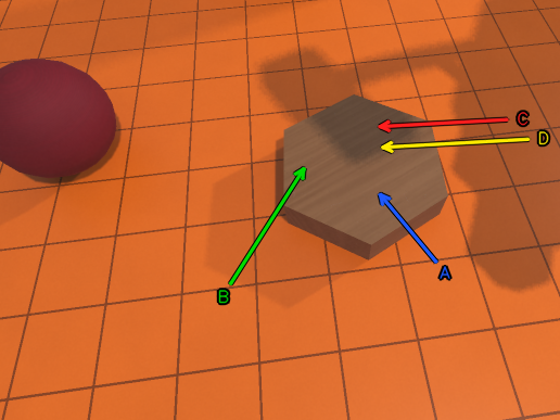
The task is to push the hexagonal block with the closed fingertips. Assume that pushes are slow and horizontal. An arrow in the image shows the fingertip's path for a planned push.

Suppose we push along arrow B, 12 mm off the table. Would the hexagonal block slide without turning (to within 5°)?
No
